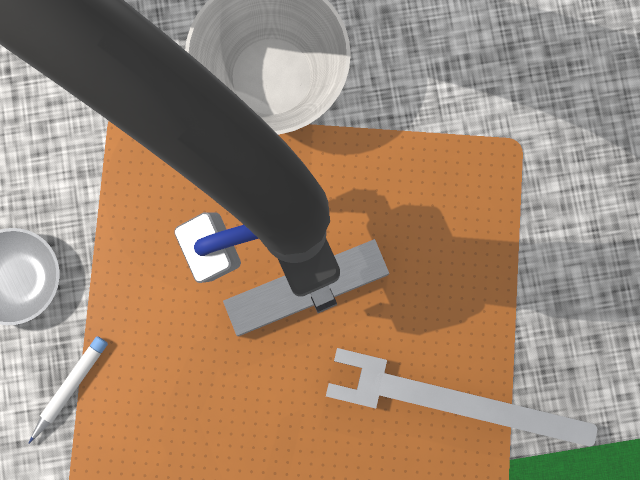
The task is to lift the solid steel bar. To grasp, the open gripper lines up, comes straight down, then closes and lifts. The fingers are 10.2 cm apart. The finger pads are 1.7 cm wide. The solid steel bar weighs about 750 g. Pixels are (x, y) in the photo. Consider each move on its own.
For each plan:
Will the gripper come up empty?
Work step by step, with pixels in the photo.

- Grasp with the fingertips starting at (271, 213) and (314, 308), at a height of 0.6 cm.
Way in: clear.
The fingers overlap it by 1.1 cm from their tips.
Width at the pads: 3.5 cm
Once gripped, the pads press on it head-on.
Weight: about 750 g
Center of mass: (306, 287), 0.1 cm horizontally from the middle of where it's gripped
The pads can hold that.
Answer: No.

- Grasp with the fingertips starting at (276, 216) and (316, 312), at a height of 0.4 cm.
Way in: clear.
The fingers overlap it by 1.3 cm from their tips.
Width at the pads: 3.5 cm
Once gripped, the pads press on it head-on.
Weight: about 750 g
Center of mass: (306, 287), 0.1 cm horizontally from the middle of where it's gripped
The pads can hold that.
Answer: No.
